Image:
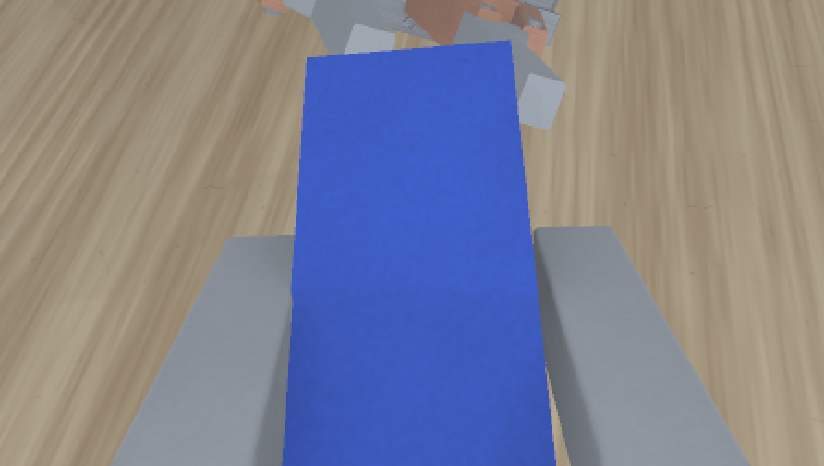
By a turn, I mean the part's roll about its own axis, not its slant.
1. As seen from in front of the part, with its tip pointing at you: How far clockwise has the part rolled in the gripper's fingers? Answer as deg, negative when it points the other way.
6
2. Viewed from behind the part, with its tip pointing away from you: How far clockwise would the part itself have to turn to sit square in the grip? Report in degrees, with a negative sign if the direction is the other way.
6
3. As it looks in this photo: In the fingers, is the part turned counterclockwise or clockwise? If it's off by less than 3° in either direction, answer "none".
counterclockwise
